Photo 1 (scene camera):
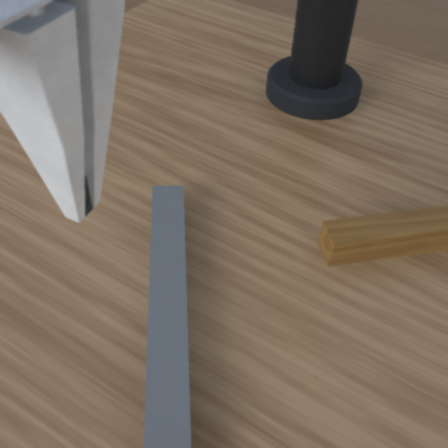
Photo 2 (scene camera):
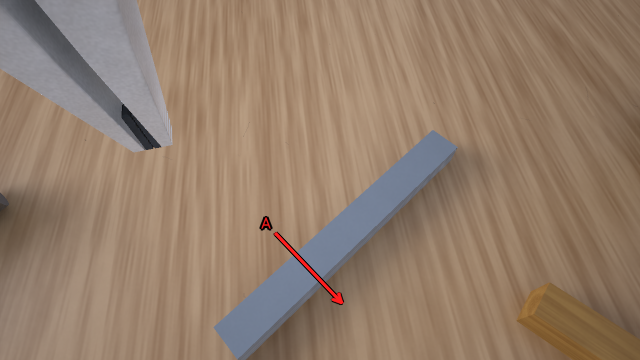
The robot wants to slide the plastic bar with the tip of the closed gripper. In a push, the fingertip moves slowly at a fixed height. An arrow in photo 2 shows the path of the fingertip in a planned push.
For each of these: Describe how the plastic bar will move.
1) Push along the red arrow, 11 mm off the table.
It slides, and turns counterclockwise by about 25° (seen from above).
